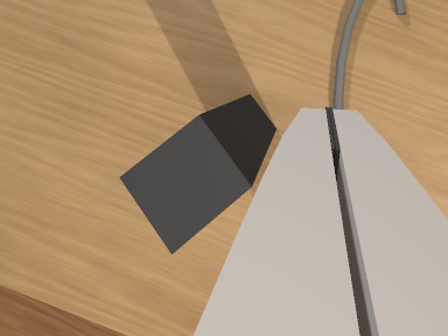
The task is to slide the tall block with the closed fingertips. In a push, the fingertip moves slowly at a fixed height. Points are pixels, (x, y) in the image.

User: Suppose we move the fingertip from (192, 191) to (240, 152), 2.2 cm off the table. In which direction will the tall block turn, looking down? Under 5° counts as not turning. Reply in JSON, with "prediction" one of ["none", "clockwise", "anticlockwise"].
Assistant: {"prediction": "anticlockwise"}
